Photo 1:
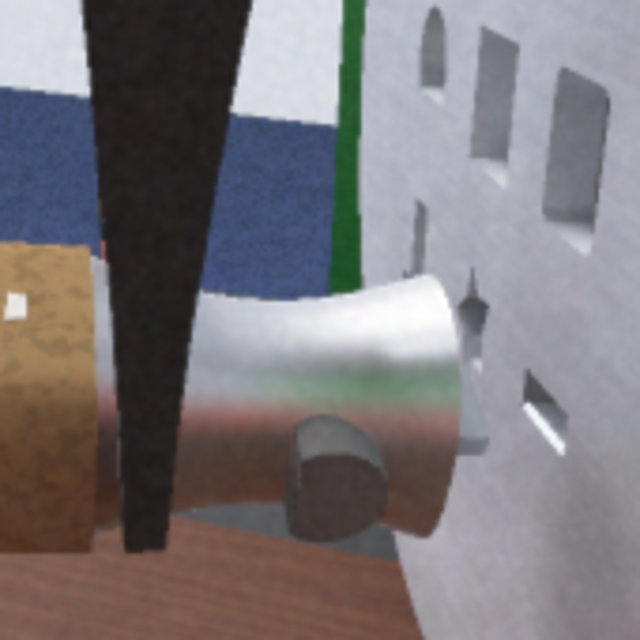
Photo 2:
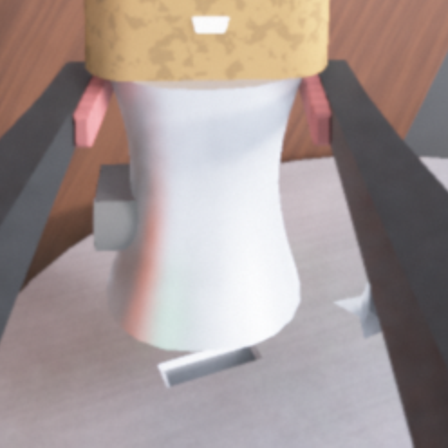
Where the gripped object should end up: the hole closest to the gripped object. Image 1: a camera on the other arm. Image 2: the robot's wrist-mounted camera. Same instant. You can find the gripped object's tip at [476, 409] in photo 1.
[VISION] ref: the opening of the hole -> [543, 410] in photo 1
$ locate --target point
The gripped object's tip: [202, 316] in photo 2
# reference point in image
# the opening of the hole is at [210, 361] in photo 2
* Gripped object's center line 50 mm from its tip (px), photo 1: [58, 396]
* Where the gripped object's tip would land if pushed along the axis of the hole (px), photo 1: [548, 408]
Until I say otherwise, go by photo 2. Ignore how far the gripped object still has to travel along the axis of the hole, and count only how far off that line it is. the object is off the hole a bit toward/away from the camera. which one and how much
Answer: toward, 1 mm
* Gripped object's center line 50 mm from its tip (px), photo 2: [205, 28]
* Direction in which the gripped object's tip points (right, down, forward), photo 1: [0.97, 0.00, 0.25]
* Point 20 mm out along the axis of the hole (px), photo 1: [389, 413]
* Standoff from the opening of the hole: 9 mm
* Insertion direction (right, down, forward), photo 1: [0.97, -0.04, 0.24]
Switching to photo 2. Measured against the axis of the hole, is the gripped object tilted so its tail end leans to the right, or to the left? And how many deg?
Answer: Right, 1 deg
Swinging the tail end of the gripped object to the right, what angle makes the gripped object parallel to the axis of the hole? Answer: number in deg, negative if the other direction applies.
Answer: -1
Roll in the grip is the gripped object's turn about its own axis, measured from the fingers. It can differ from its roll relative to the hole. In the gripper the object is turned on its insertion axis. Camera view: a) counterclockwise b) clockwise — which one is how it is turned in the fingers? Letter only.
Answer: a
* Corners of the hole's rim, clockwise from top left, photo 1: [527, 374], [565, 418], [561, 448], [524, 403]
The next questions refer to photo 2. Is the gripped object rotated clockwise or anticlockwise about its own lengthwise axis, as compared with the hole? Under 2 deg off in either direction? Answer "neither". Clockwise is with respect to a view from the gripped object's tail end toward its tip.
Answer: Clockwise
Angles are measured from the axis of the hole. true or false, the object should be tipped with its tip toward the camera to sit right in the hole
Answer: true
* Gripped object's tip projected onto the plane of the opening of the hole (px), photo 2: [203, 368]
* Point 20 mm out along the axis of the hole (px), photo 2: [209, 251]
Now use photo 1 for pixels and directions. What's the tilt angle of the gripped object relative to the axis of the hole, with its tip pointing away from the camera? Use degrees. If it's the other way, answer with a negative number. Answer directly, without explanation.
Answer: 1
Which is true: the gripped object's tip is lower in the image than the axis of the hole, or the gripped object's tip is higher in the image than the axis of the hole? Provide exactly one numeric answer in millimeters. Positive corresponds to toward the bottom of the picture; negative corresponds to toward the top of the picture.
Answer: 0
